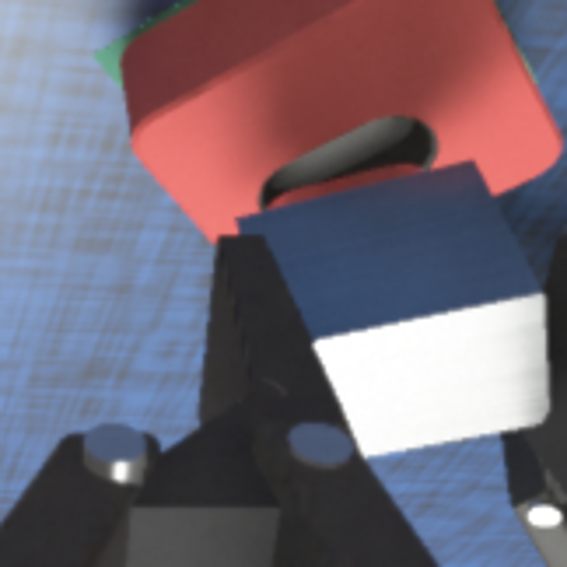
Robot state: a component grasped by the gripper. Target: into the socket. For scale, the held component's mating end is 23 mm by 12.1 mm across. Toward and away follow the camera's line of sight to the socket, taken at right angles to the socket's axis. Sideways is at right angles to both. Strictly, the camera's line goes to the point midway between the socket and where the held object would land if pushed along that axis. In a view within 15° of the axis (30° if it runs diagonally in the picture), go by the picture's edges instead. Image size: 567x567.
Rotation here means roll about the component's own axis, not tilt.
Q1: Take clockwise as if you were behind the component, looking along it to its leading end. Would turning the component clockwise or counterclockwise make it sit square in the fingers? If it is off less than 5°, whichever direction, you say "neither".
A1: Clockwise
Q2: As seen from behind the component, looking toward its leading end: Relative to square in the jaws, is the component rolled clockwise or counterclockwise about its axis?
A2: Counterclockwise
